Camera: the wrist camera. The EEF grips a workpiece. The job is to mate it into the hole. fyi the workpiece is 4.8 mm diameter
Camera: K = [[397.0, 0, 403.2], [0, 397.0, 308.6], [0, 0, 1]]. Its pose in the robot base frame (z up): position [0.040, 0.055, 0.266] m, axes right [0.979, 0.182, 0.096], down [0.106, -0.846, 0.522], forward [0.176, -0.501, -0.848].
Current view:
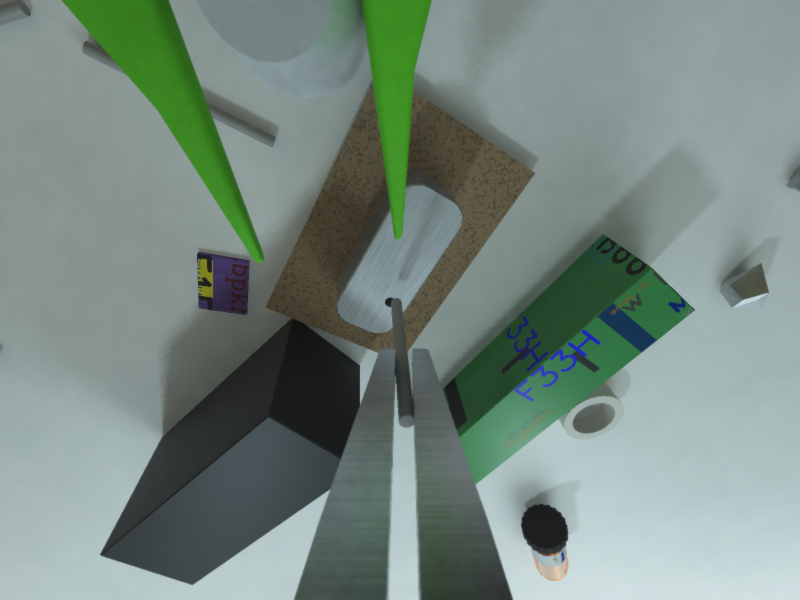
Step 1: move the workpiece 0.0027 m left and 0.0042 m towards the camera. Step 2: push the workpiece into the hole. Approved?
No. That move goes the wrong way. Tilt the workpiece's rear end 2° away from the camera, pivoting on its tip. Move the workpiece 0.0027 m left and 0.0042 m away from the camera. Then push it straight in.
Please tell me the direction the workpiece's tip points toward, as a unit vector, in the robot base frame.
[0.04, -0.03, -1.00]
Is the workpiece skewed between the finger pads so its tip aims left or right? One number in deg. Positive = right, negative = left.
-3
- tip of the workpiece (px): (396, 302)
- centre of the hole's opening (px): (390, 302)
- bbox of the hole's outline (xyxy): [384, 297, 395, 306]
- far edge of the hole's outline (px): (391, 306)
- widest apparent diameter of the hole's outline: 11 px
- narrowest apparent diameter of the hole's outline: 9 px
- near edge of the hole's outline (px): (389, 297)
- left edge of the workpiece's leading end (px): (391, 303)
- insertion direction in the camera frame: [-0.10, -0.52, 0.85]
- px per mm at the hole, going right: 2.1
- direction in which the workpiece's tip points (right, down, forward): [-0.06, -0.49, 0.87]
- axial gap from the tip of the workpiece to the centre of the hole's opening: 0.0083 m
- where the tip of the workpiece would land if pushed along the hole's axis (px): (394, 293)
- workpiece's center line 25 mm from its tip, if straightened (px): (401, 335)
